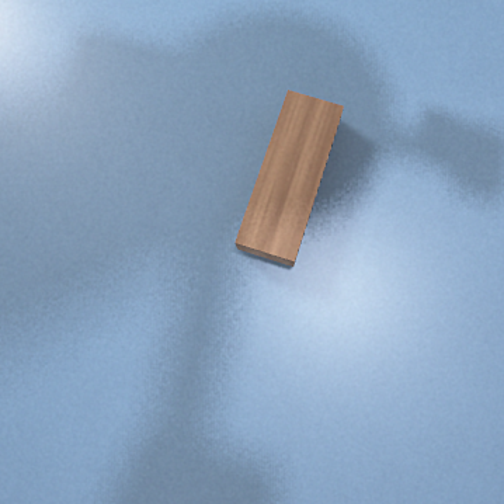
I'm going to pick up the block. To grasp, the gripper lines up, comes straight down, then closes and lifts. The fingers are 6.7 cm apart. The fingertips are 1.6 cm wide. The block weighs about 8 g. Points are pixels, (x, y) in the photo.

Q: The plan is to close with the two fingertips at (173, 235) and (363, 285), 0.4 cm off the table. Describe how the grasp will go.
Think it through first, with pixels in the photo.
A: Way in: clear.
The fingers overlap it by 0.7 cm from their tips.
Width at the pads: 2.0 cm
Once gripped, the pads press on it head-on.
Weight: about 8 g
Center of mass: (290, 177), 2.7 cm horizontally from the middle of where it's gripped
The pads can hold that.
Answer: It's held firmly, and lifts cleanly.
